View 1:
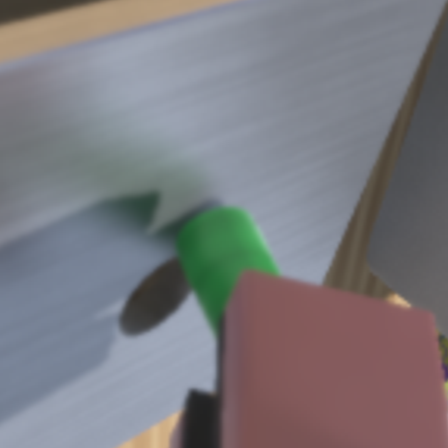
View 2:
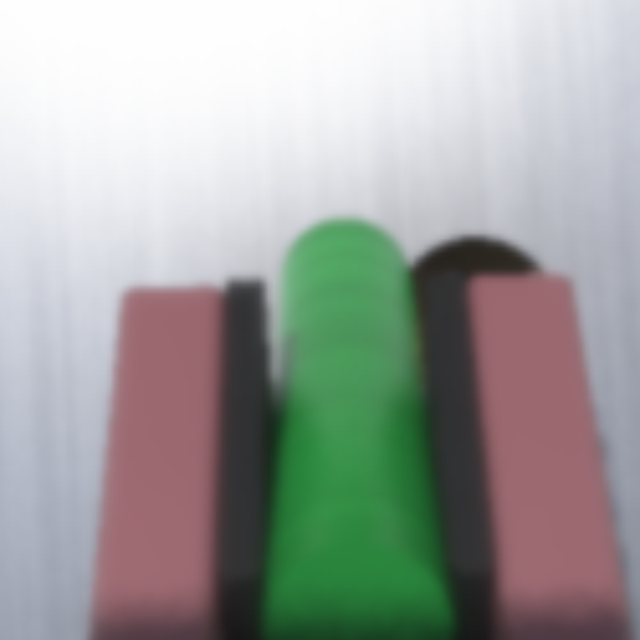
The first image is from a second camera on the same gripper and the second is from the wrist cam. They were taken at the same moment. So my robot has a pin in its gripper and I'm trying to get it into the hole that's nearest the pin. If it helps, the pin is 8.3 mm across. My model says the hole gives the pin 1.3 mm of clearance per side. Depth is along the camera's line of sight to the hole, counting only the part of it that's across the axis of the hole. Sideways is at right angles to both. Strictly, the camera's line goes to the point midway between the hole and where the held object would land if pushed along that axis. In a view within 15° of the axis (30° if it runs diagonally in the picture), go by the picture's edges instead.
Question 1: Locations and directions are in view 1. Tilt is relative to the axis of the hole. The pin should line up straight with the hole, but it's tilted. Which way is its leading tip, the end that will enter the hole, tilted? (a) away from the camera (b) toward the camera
a
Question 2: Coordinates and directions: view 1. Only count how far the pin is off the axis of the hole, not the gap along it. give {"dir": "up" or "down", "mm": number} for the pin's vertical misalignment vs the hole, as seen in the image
{"dir": "up", "mm": 7.9}
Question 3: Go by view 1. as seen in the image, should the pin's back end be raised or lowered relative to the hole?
it should be raised.
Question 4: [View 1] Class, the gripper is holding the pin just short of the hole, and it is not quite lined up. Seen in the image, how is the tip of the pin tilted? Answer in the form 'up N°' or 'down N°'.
up 17°
